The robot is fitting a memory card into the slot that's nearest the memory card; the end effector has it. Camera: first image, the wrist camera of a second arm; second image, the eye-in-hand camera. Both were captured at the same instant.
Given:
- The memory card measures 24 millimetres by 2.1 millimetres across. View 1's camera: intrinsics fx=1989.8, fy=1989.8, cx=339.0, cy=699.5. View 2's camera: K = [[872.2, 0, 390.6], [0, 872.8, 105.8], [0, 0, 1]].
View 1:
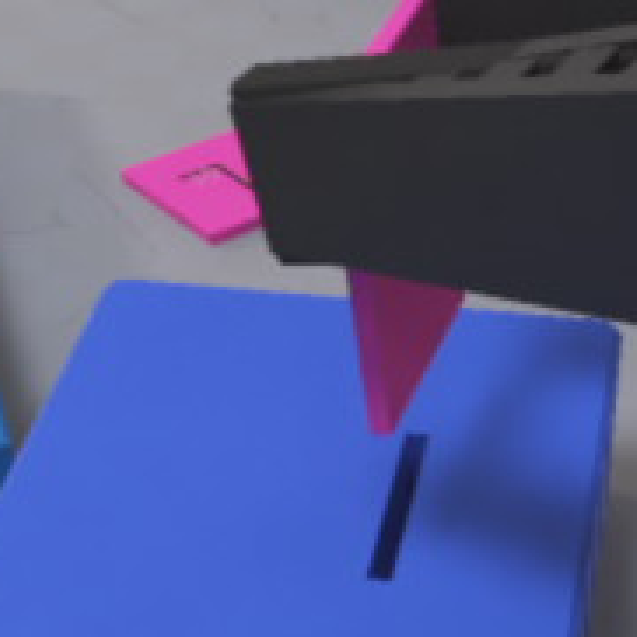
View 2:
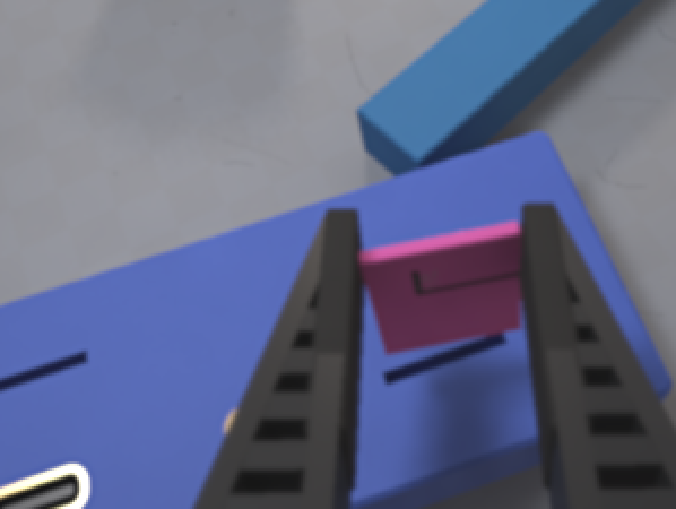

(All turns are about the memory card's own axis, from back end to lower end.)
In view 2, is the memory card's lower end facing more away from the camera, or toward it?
away

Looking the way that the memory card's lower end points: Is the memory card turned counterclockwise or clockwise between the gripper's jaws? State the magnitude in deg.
9° counterclockwise
